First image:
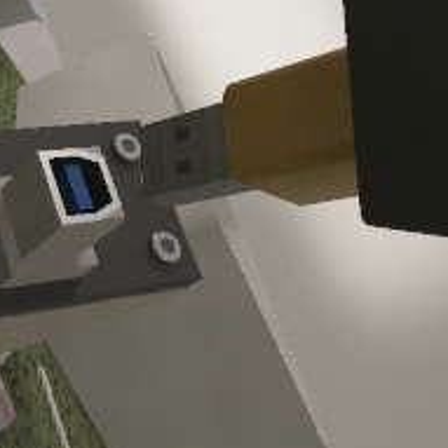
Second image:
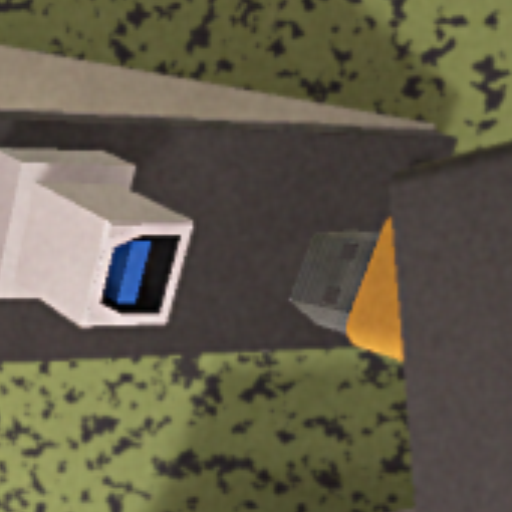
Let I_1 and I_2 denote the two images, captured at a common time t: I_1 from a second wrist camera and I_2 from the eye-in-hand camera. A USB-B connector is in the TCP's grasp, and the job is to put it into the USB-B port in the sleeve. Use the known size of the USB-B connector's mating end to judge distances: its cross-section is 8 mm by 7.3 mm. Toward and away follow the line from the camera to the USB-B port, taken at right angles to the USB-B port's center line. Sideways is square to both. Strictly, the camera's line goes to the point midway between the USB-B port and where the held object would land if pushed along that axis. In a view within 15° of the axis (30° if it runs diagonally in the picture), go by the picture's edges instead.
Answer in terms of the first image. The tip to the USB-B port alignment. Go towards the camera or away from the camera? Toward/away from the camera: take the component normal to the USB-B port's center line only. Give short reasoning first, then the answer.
The first image: tip at (161,170), USB-B port at (81,184)
The second image: tip at (339,279), USB-B port at (138,275)
Let g be the gap along the axis, d the offset away from the first image's camera, and s the offset downward in the first image
s ≈ 4.8 mm
In the first image it looks 7.4 mm out along the axis: 0.61 g + 0.79 d - 0.03 s = 7.4
In the second image it looks 13.7 mm out along the axis: 0.69 g - 0.45 d - 0.57 s = 13.7
Solving: g = 20.0 mm, d = -5.9 mm
=> away

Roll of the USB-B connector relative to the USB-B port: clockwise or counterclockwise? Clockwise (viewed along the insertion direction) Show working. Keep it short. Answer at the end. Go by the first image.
Across its tip, its midline runs from (160,135) to (163,206)
Matched to the USB-B port, that would run from (154,134) to (169,207)
So it's rolled about 14° clockwise
=> clockwise

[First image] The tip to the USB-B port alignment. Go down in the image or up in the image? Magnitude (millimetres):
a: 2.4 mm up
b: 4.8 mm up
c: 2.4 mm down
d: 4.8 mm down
b

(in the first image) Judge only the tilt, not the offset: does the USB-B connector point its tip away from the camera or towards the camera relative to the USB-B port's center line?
towards

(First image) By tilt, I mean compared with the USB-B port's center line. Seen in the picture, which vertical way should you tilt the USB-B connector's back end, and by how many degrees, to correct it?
Up, 20°

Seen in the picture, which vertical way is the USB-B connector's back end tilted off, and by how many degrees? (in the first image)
Down, 20°

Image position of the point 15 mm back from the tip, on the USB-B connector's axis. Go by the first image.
(289,139)

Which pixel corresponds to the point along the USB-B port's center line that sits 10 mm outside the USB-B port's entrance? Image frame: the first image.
(118,151)

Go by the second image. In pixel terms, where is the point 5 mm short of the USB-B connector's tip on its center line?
(376,286)

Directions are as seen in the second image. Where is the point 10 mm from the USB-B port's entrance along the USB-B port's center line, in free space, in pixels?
(205,313)

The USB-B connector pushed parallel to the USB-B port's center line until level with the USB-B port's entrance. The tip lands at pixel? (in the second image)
(183,205)

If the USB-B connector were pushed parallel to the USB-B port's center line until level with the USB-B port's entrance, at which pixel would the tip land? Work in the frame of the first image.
(78,236)
